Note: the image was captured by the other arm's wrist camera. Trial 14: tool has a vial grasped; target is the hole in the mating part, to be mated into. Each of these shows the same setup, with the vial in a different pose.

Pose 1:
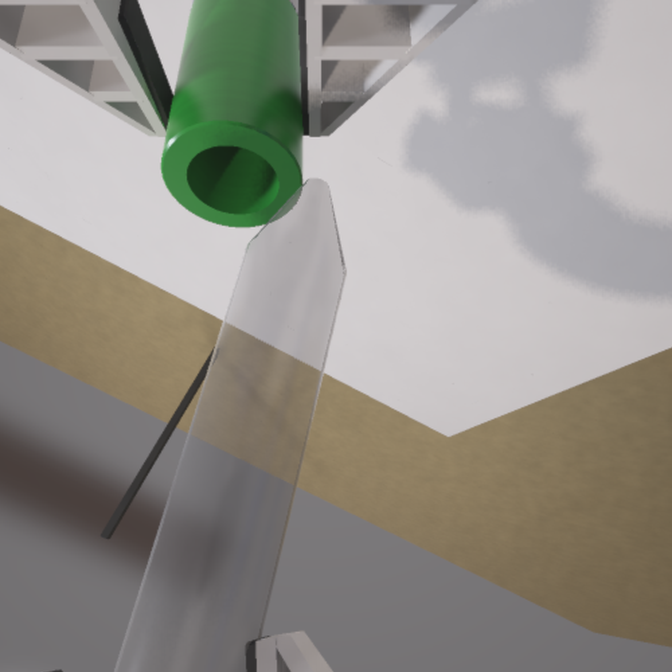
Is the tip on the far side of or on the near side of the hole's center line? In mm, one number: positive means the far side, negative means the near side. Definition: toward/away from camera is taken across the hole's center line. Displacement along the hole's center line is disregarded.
-10
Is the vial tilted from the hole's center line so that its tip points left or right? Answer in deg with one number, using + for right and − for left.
13
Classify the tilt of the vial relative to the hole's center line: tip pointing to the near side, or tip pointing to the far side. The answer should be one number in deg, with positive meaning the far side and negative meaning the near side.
-11
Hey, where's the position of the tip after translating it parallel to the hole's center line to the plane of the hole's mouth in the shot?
(316, 142)

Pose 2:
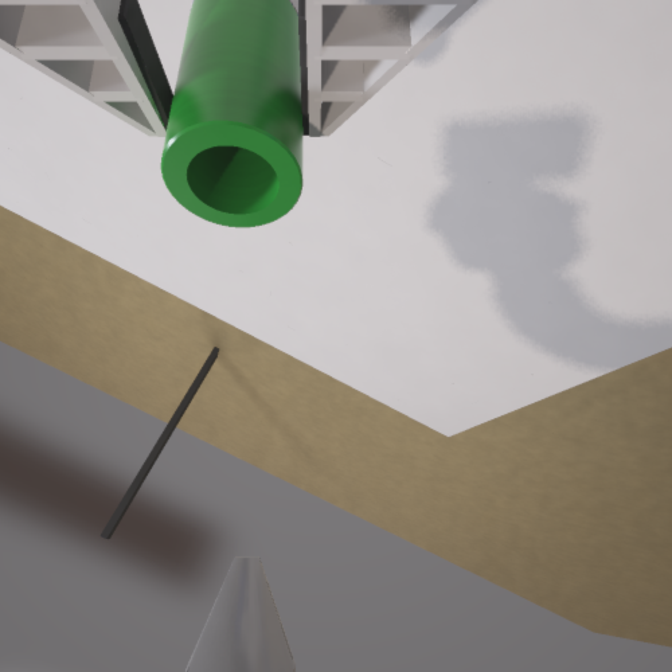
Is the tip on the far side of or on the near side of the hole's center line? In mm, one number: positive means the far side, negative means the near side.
14
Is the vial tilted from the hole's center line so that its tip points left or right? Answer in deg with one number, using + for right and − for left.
0
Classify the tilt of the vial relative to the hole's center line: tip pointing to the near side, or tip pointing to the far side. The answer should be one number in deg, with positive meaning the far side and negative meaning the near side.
-2
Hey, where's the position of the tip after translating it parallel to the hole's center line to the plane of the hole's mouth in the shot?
(263, 237)

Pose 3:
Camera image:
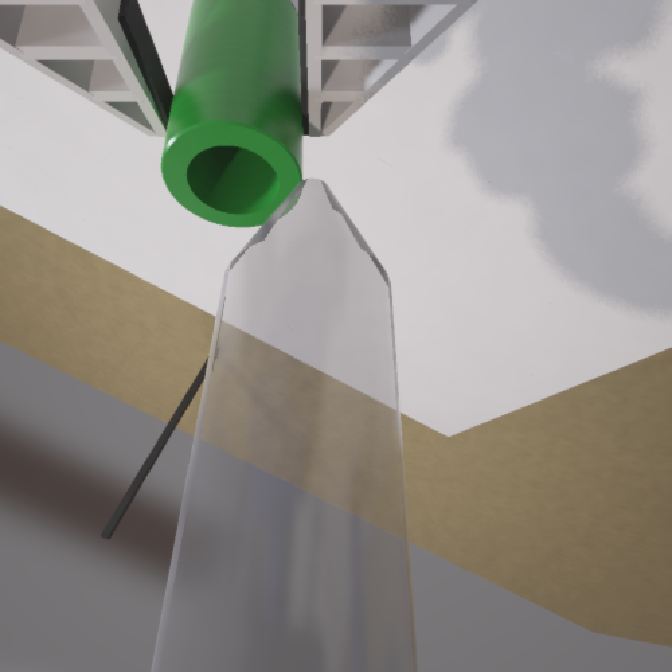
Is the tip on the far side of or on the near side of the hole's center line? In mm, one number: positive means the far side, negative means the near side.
-26
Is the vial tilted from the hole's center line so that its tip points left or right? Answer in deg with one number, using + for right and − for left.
3
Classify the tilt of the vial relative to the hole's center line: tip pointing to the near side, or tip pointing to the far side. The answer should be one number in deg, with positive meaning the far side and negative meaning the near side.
5
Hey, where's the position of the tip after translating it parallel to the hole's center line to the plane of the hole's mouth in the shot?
(311, 43)

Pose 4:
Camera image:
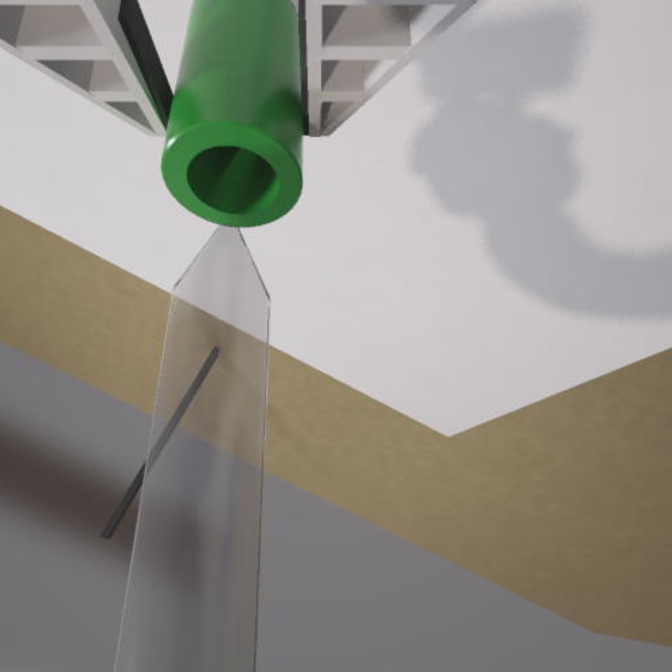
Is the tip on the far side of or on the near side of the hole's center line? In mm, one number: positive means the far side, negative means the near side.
0
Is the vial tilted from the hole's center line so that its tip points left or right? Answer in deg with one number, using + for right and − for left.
0
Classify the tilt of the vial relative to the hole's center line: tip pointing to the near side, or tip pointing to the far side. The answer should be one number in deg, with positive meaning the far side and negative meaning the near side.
0
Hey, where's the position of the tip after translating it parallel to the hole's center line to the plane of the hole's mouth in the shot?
(233, 182)

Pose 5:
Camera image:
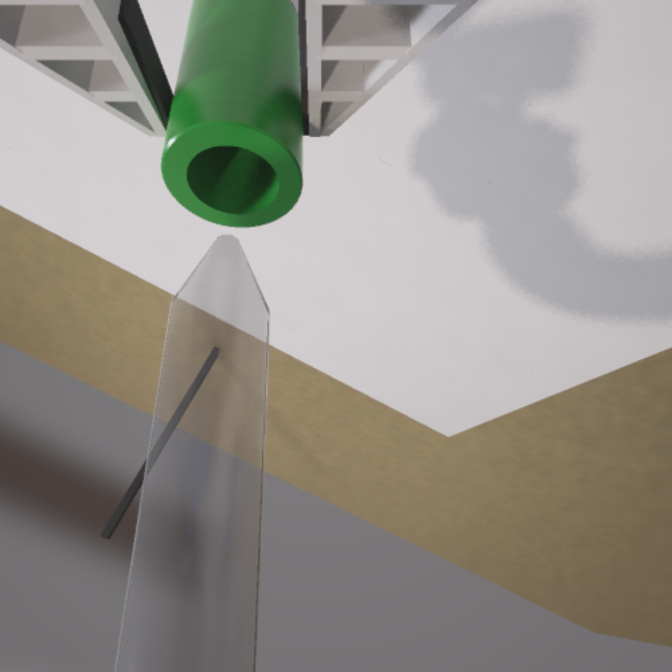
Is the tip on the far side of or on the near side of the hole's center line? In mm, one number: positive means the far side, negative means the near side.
0
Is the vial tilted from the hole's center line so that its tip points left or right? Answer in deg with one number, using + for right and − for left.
0
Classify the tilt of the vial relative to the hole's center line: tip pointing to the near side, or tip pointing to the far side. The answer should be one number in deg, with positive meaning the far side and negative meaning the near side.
0
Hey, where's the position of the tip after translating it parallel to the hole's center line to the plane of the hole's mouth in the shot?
(233, 183)

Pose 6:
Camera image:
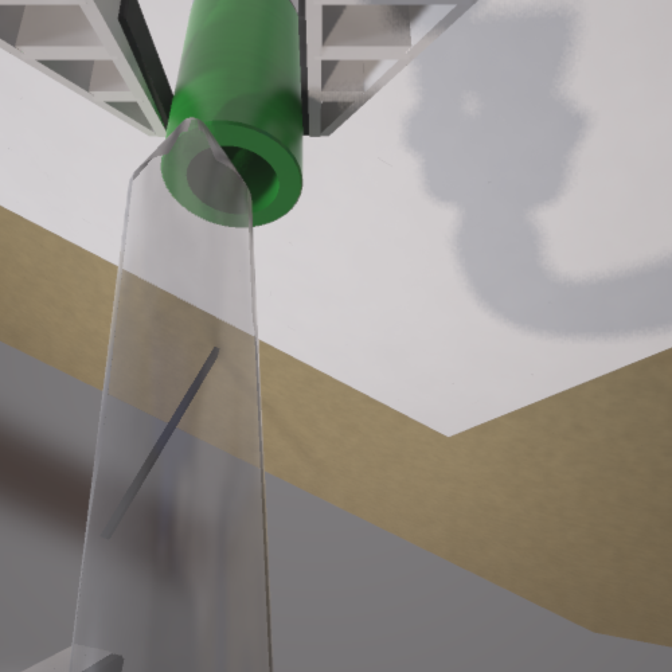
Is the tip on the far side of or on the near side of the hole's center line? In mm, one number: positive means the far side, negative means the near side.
-15
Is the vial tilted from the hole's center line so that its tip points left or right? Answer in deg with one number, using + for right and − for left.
-5
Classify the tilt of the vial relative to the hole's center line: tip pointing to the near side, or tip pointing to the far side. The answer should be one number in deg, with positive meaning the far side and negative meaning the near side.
2
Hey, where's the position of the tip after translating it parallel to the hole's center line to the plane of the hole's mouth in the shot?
(199, 98)

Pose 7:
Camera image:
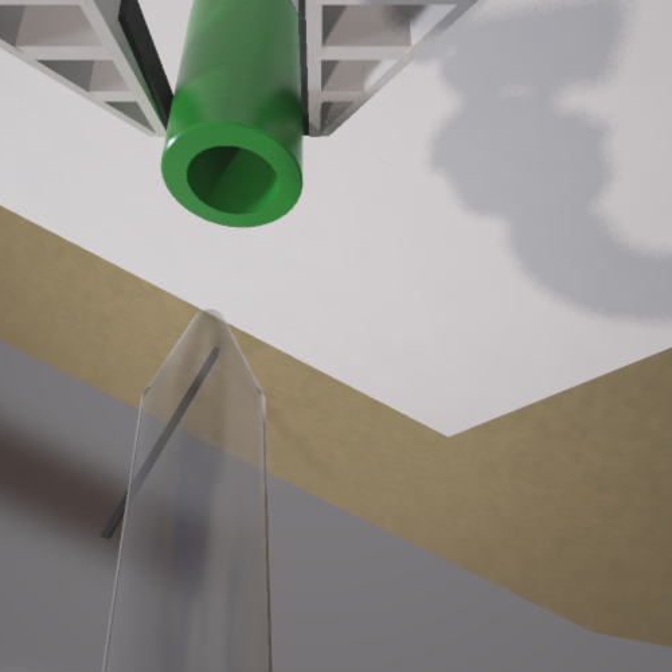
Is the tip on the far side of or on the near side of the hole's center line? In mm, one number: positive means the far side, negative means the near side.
-4
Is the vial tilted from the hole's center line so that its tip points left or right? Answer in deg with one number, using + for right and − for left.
-2
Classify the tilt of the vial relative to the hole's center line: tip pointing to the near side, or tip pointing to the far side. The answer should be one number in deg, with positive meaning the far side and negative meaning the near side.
9
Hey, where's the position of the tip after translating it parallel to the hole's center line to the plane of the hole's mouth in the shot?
(226, 163)

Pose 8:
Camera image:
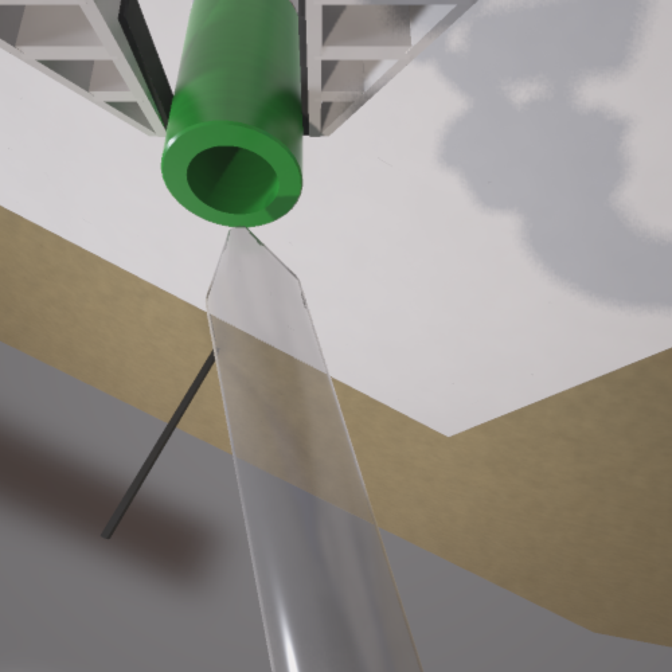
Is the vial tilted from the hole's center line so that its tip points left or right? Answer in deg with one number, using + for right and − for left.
-14
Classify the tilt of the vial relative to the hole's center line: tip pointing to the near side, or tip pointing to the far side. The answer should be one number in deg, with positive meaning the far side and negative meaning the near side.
6
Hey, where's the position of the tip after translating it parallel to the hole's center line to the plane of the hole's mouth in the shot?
(242, 183)
